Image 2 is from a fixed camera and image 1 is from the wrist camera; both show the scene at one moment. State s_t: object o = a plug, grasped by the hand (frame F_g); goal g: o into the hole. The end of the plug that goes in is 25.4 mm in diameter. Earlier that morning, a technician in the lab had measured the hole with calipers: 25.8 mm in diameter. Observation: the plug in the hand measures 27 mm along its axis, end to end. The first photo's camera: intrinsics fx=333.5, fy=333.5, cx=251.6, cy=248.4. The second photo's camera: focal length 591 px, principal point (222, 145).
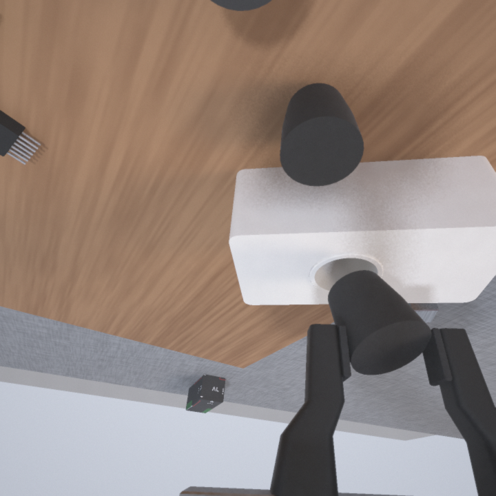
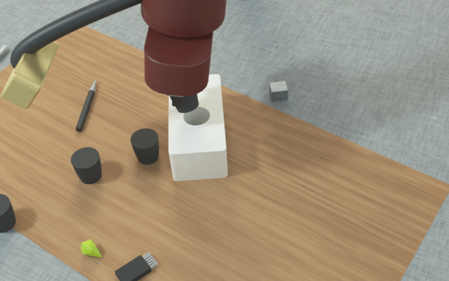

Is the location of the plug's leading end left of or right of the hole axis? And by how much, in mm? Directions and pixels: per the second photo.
left, 7.0 mm

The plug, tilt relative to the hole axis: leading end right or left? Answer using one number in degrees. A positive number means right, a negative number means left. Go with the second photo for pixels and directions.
12

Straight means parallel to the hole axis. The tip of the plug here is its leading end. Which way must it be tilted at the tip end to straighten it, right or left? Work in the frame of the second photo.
left

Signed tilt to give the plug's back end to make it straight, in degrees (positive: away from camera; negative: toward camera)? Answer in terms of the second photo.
-16°

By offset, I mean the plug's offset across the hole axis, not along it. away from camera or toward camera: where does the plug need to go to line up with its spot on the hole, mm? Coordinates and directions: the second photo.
toward camera, 1.4 mm

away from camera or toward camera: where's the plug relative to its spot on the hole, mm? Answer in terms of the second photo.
away from camera, 1.4 mm
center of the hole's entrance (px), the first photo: (345, 276)
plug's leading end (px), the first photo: (354, 291)
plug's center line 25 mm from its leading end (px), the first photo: (388, 345)
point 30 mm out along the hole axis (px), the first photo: (356, 345)
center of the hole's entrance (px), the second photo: (196, 116)
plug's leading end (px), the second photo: (188, 106)
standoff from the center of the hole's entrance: 11.8 mm
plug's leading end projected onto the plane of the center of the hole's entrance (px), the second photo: (189, 115)
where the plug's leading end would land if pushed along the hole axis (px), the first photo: (350, 266)

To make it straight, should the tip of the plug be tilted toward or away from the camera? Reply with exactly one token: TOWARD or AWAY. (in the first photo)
TOWARD

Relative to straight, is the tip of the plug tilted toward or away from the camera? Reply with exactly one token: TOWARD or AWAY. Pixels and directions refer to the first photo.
AWAY
